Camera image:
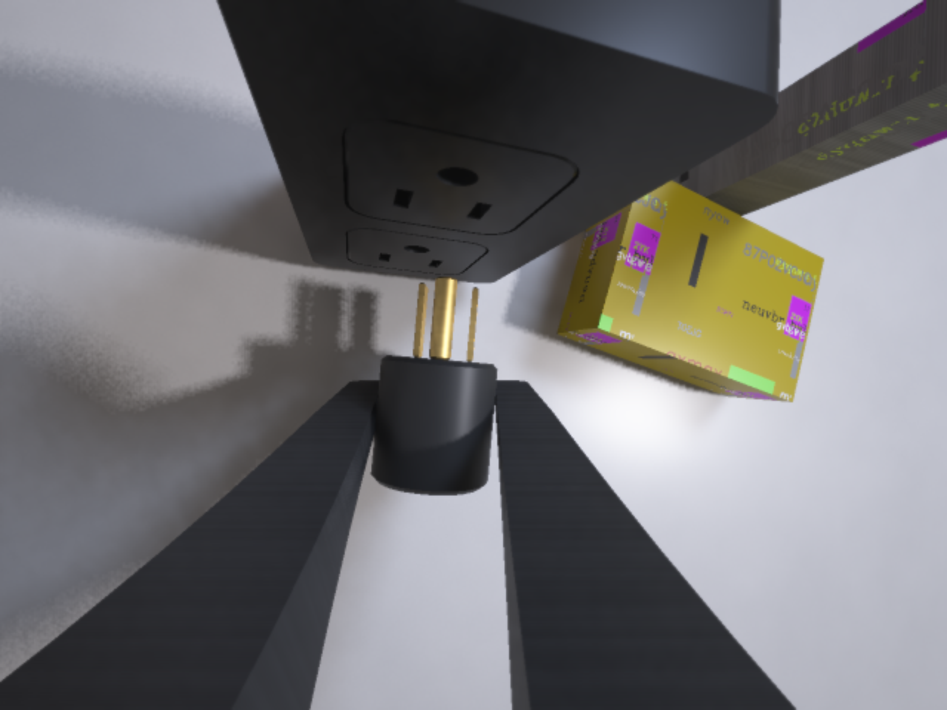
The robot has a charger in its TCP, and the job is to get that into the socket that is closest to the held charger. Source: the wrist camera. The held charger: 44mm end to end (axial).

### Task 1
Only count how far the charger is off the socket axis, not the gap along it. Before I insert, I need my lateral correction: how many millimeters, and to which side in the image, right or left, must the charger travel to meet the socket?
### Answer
8.7 mm, left
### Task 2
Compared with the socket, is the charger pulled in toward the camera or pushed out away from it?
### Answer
Pulled in
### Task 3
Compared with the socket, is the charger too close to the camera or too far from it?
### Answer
Too close
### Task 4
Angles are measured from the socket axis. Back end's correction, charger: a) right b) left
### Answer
a
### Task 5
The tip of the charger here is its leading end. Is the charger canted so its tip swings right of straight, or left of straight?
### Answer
Right
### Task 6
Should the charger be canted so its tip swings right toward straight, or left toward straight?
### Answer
Left
